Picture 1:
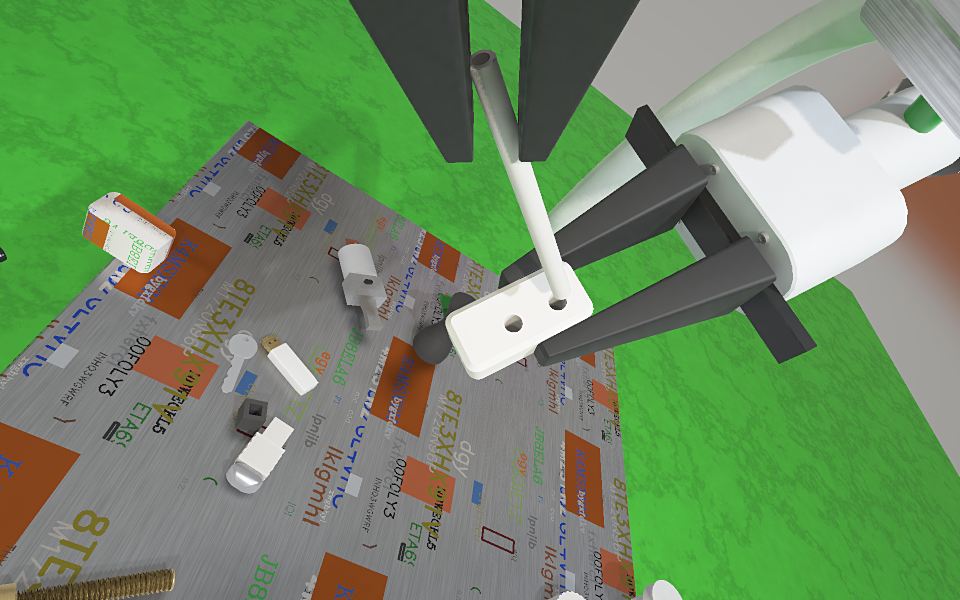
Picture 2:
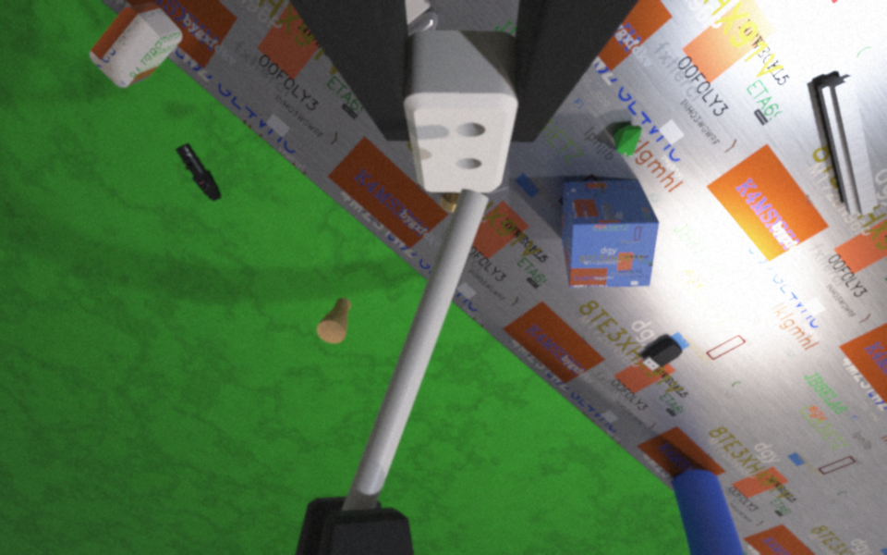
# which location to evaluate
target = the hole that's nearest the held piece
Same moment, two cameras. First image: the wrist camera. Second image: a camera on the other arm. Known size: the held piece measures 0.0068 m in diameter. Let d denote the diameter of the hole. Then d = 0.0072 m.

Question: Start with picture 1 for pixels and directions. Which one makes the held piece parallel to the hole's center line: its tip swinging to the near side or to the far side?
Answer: far side

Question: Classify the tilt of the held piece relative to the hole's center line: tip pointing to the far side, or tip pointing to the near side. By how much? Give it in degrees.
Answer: near side, 8°

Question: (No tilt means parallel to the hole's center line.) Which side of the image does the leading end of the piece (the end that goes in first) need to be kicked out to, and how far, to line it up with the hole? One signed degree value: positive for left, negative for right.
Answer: 19°

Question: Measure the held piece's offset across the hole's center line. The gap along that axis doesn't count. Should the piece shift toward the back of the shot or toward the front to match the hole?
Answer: Toward the back
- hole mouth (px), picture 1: x=557, y=301
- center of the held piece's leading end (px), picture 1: x=561, y=291
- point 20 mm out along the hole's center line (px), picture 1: x=563, y=284
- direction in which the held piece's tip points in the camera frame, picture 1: [0.29, 0.51, 0.81]
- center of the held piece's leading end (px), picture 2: x=474, y=194
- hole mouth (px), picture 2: x=470, y=130
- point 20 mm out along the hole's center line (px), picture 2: x=469, y=208
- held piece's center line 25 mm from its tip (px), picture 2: x=437, y=294
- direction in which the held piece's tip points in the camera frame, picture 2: [0.35, -0.94, 0.07]
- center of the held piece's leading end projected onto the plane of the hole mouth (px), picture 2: x=475, y=131
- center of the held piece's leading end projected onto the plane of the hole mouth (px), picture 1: x=557, y=304
